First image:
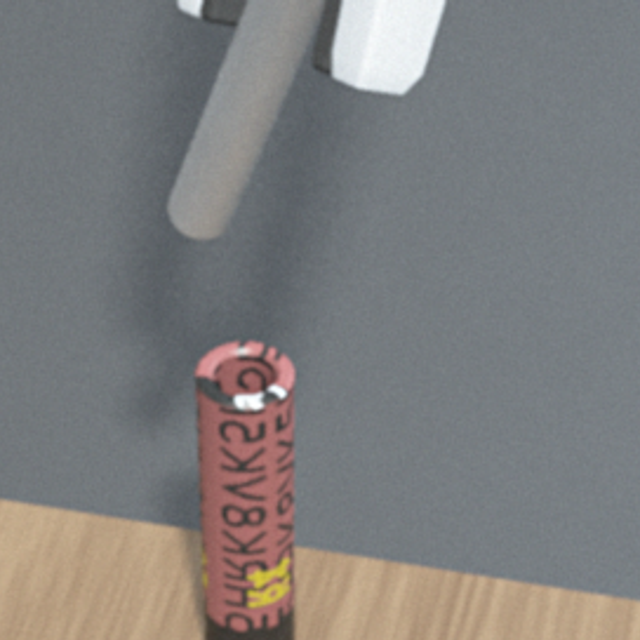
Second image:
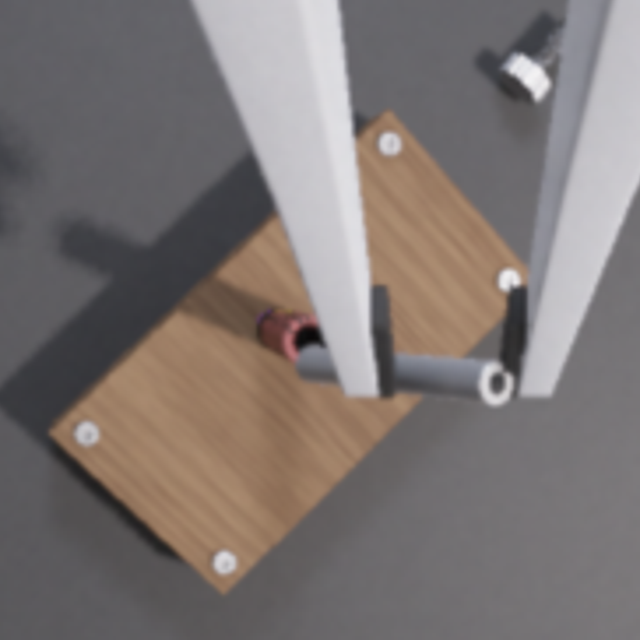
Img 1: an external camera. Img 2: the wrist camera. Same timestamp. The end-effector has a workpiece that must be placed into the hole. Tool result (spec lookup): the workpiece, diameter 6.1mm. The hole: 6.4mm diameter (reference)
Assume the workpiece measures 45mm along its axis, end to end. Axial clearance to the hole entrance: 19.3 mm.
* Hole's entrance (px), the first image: (244, 372)
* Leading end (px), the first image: (199, 210)
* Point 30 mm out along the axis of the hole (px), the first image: (239, 125)
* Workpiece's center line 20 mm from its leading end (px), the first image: (247, 96)
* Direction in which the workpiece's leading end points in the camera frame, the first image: [-0.22, 0.35, 0.91]
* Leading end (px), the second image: (310, 364)
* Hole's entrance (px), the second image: (309, 341)
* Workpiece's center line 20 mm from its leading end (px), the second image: (384, 372)
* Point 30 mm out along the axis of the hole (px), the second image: (341, 353)
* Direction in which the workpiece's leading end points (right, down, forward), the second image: [-0.66, -0.09, 0.75]
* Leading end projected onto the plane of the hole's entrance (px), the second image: (293, 356)
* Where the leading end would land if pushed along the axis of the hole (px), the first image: (204, 365)
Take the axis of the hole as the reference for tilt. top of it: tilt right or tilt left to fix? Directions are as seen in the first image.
left
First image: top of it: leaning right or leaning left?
right
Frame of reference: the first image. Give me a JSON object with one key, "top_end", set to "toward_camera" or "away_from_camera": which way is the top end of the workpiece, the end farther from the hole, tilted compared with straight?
{"top_end": "toward_camera"}
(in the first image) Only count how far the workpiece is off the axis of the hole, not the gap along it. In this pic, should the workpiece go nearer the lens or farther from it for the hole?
Nearer
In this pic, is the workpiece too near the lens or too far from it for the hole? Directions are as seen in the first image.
Too far
